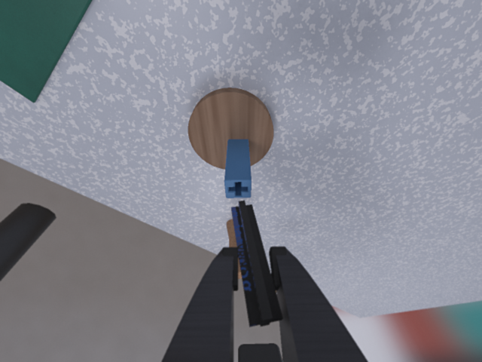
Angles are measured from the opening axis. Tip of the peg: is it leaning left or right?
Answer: Left.

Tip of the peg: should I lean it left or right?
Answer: Right.

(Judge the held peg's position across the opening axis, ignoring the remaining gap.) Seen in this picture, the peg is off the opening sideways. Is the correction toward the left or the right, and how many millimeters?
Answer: Toward the left, 2.3 mm

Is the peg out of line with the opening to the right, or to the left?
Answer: right

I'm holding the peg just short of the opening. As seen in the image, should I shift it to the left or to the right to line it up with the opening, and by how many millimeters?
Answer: To the left, 2.3 mm

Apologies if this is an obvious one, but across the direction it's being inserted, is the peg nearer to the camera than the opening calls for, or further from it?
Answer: nearer
